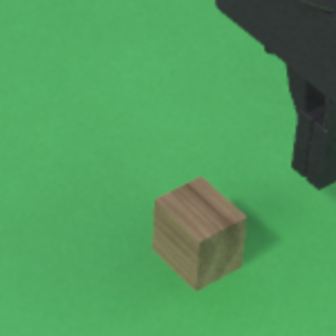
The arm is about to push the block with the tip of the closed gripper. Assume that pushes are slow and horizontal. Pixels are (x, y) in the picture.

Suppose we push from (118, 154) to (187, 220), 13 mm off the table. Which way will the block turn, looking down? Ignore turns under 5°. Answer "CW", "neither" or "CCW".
neither
